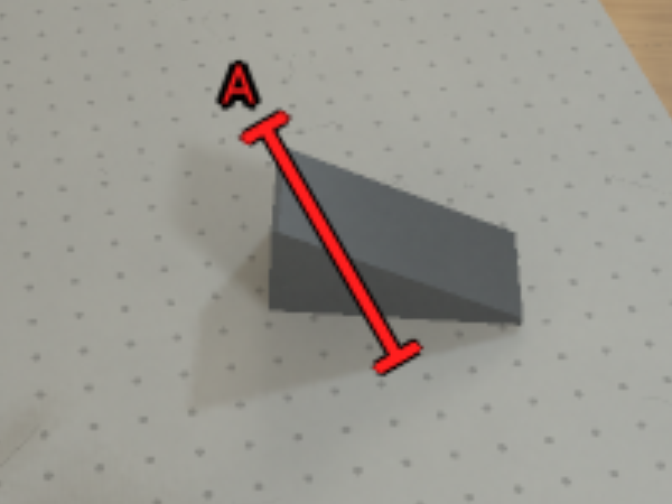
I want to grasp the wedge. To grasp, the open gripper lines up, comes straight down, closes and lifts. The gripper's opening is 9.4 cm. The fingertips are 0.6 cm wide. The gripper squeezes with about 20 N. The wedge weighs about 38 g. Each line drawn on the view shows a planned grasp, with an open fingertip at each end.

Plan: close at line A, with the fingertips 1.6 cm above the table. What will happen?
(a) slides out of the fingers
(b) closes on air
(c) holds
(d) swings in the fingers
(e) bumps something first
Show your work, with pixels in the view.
Open fingertips: (264, 127) and (397, 357)
Way in: clear.
The fingers overlap it by 1.5 cm from their tips.
Width at the pads: 3.8 cm
Once gripped, the pads press on it about 25° from head-on.
Weight: about 38 g
Center of mass: (363, 246), 1.2 cm horizontally from the middle of where it's gripped
The pads can hold that.
Answer: c
